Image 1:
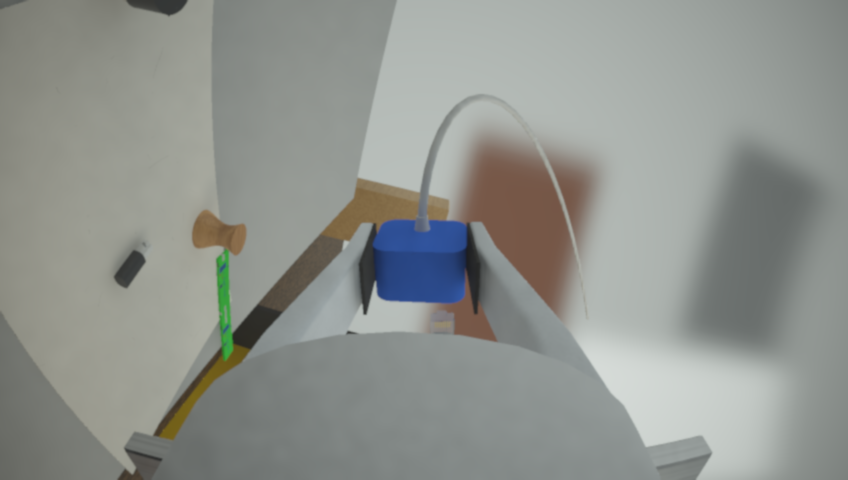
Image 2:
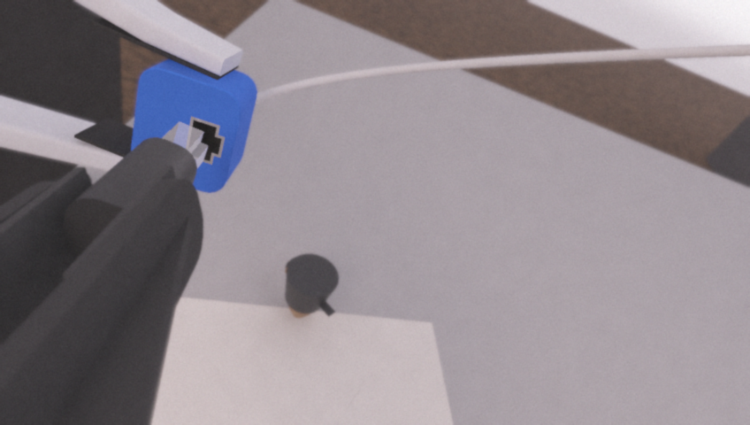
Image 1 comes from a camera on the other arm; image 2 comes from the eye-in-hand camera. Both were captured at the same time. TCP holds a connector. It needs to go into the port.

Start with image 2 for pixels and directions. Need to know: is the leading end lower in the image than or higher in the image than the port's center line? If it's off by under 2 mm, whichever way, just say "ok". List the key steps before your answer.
Leading end at (186, 144), port at (201, 141)
Gap along the axis ≈ 23.5 mm
Pushed straight in, it lands at (212, 118)
Its miss has a component of 22.9 px toward the top of the picture
Scale that way ≈ 3.06 px/mm
Offset = 22.9 / 3.06 = 7.5 mm
Answer: Higher

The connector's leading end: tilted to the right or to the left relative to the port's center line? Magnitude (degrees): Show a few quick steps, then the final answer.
Leading end at (186, 144)
10 mm back along its center line: (173, 159)
If it were straight, that would be at (172, 158)
The difference has a component of 0.6 px to the right
At about 3.93 px/mm, that's 0.6 / 3.93 = 0.2 mm
Its back end leans asin(0.2 / 10) = 1° that way, so its leading end points to the left
Answer: Left, 1 degree

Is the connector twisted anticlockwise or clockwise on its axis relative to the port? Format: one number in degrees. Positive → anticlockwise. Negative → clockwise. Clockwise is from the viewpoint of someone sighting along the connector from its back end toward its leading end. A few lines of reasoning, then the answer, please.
Across its leading end, its midline runs from (170, 138) to (202, 151)
Matched to the port, that would run from (169, 139) to (202, 149)
So it's rolled about 6° clockwise
Answer: -6

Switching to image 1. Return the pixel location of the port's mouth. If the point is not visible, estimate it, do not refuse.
(423, 276)

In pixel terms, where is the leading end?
(442, 316)

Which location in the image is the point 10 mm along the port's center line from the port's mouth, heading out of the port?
(423, 295)

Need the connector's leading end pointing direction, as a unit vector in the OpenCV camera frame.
[-0.01, -0.89, -0.45]

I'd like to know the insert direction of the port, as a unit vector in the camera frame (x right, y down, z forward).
[-0.02, -0.90, -0.43]

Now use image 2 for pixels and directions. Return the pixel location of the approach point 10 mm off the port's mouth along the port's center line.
(191, 152)

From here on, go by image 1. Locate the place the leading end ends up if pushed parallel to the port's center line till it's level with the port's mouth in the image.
(442, 275)

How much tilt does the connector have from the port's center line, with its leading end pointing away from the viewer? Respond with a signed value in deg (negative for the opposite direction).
-1
